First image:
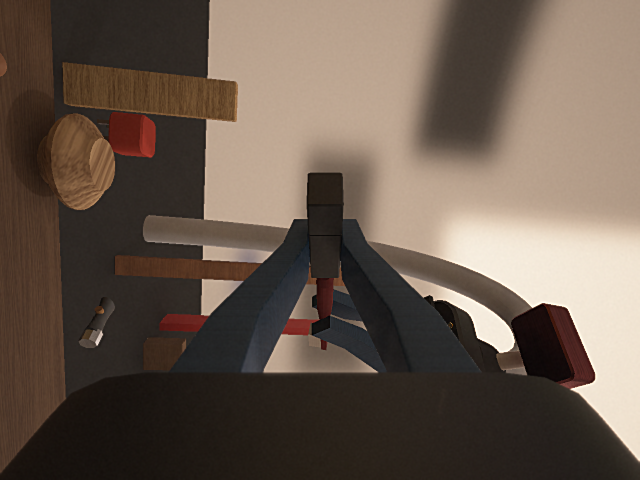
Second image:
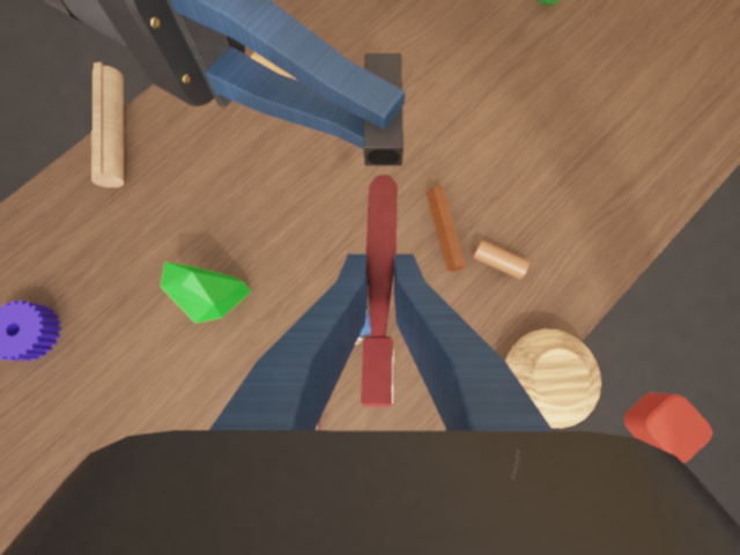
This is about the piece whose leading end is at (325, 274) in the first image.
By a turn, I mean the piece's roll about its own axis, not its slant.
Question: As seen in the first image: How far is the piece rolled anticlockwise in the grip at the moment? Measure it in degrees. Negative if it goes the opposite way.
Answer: -9
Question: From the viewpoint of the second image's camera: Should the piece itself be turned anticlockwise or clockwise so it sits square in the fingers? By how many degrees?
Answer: Clockwise, 9°
